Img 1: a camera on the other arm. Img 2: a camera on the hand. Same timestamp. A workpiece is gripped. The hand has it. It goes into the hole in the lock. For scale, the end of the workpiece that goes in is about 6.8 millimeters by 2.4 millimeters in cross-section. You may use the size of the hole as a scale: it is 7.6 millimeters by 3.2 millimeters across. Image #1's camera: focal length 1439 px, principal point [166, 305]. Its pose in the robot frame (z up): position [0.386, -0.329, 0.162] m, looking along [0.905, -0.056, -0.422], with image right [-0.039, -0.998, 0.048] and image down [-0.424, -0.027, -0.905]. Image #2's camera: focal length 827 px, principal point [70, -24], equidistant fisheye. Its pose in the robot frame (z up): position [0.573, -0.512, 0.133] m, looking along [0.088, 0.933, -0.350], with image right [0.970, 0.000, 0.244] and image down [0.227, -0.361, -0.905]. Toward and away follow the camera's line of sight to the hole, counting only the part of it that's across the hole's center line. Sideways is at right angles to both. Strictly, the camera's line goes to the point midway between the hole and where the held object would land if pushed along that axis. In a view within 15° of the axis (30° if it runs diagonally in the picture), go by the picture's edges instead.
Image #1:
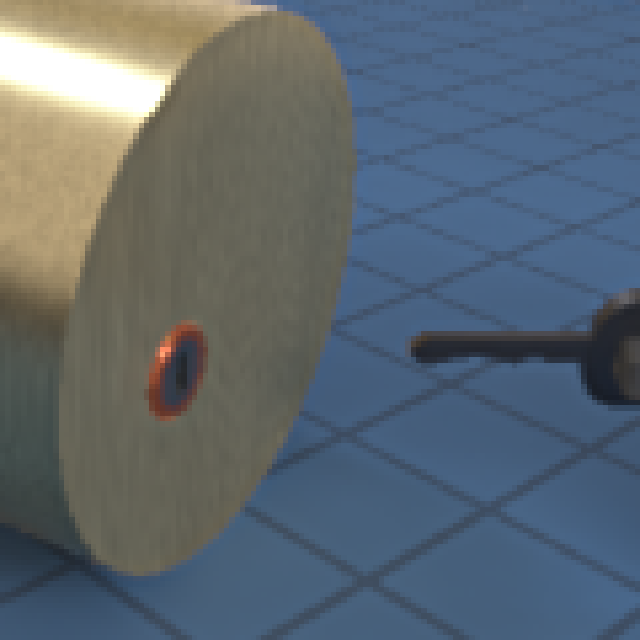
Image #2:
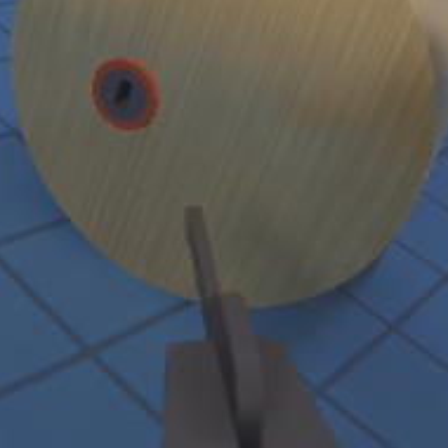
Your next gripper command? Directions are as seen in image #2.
Tilt the workpiece's back end 28 degrees up in the image and 20 degrees farther from the camera, pivoting on its leading end. Roll it 15 degrees clockwise, as seen from its back end. Move the workpiece 28 mm up in the image and 17 mm farther from the camera. Then slide it straight in.
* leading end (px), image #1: [409, 348]
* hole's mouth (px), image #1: [181, 373]
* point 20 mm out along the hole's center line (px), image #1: [283, 407]
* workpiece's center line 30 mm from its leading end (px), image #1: [571, 348]
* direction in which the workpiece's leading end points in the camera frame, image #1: [-1.00, -0.01, -0.04]
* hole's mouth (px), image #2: [122, 95]
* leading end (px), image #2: [191, 212]
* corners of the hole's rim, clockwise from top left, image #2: [121, 78], [132, 84], [123, 112], [112, 105]
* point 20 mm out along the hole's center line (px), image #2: [75, 122]
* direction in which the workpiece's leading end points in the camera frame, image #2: [0.00, -0.33, 0.94]
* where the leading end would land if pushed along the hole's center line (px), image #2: [247, 159]
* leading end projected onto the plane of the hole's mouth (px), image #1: [271, 307]
